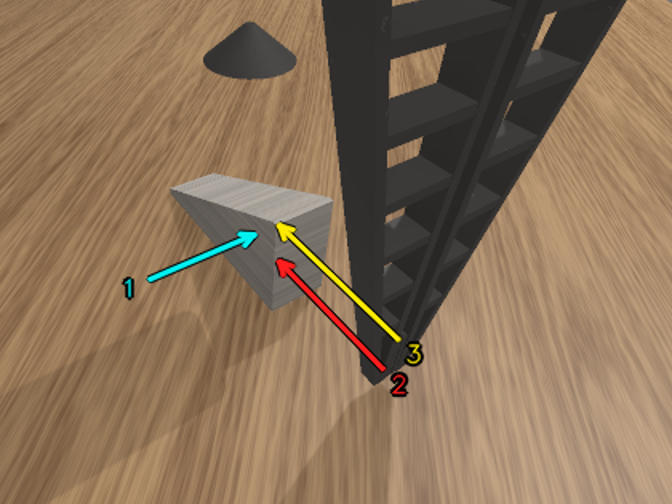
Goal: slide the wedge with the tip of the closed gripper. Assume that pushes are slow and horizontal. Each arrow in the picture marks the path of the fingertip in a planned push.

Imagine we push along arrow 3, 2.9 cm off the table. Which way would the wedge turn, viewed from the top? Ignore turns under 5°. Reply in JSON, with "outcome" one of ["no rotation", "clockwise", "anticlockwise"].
{"outcome": "no rotation"}
